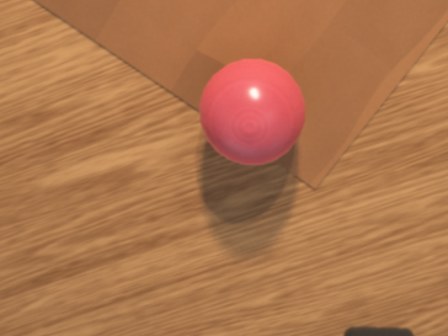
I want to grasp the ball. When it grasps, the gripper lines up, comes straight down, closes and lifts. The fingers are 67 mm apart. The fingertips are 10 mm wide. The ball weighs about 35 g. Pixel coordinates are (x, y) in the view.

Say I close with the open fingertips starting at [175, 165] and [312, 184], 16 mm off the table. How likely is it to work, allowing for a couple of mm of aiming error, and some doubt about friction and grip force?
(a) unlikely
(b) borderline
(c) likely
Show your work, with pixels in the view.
Way in: clear.
Between the pads: nothing. They close 5 mm to the side of it.
Answer: a
